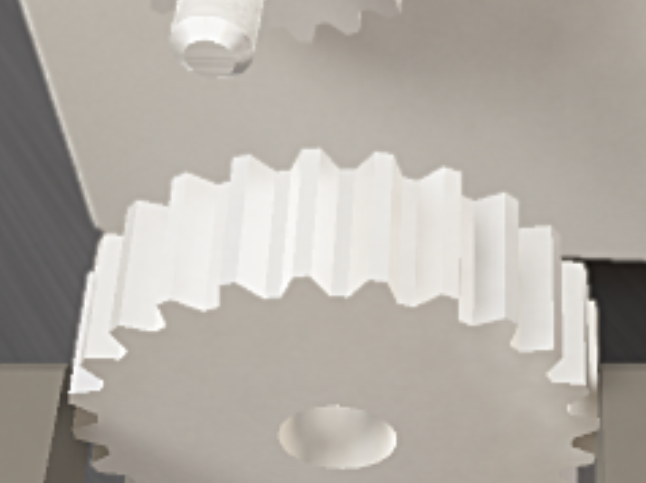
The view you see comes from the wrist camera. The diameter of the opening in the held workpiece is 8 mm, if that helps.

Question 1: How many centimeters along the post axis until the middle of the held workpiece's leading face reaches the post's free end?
1.72 cm
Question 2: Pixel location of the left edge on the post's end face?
[183, 53]
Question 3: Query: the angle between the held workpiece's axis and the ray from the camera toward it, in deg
54
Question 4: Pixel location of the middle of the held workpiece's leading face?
[344, 320]
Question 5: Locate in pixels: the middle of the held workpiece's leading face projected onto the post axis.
[171, 242]
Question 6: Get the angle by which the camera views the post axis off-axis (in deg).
46
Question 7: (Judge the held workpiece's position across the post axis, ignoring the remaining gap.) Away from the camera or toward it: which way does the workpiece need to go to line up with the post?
toward
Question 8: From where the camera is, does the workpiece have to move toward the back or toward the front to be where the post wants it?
front
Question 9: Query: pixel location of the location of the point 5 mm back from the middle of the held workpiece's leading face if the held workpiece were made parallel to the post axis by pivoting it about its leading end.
[337, 378]
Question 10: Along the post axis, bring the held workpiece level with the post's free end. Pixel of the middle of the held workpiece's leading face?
[368, 141]
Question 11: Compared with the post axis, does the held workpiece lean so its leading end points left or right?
Left
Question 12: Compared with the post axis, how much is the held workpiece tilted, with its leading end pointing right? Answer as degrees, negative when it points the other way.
-3
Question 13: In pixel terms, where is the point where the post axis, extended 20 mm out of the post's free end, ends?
[164, 274]
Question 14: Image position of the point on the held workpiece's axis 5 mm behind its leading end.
[341, 378]
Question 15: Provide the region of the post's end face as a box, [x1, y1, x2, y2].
[183, 39, 235, 78]
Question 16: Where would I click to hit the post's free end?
[209, 59]
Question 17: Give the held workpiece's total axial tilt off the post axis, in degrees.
3
